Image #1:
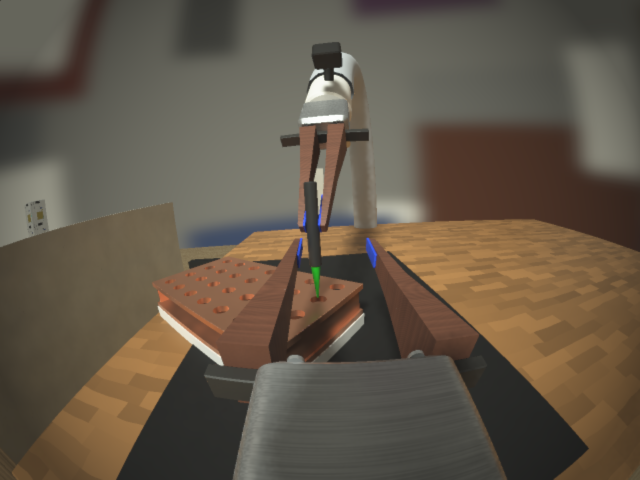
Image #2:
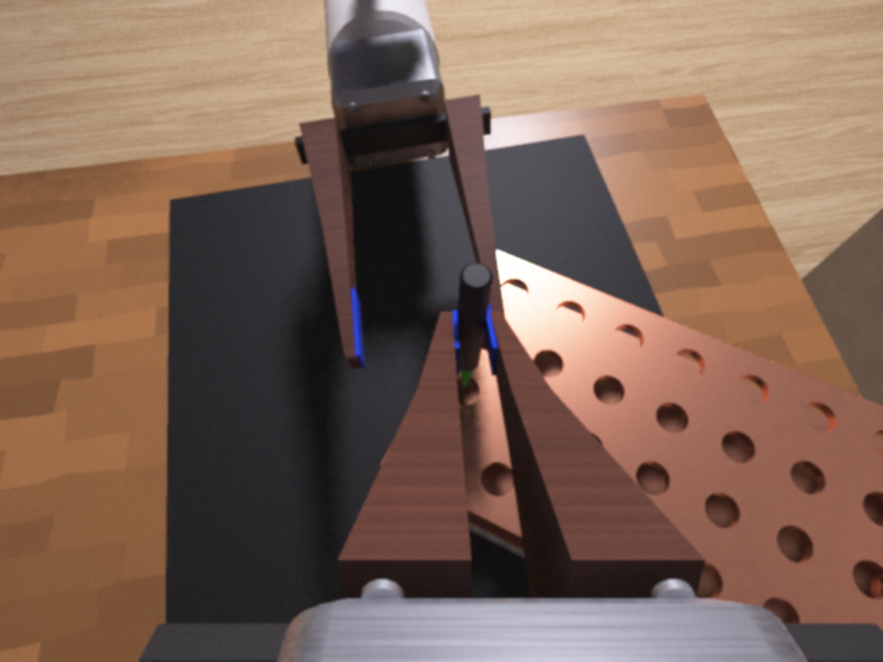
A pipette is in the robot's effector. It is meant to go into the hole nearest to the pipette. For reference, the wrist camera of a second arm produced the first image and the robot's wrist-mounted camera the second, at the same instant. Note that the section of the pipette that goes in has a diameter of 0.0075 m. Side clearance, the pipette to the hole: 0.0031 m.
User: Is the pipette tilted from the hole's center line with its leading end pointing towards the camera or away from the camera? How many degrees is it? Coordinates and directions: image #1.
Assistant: 0°
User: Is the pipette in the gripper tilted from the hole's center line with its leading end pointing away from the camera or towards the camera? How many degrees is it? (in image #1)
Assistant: 0°
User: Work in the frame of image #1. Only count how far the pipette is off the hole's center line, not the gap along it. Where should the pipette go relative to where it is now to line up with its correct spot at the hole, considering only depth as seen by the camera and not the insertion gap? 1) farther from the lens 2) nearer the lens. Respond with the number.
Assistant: 1
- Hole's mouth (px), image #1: (318, 299)
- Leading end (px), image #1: (317, 297)
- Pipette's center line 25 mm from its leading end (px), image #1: (315, 267)
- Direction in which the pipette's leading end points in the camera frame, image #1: [0.06, 0.97, 0.25]
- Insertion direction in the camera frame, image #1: [0.06, 0.97, 0.25]
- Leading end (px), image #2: (464, 385)
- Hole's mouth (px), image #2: (464, 390)
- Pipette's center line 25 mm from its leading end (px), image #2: (467, 362)
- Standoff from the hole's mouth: 2.8 mm
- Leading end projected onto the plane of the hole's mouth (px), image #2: (464, 387)
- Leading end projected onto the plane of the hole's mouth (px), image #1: (318, 300)
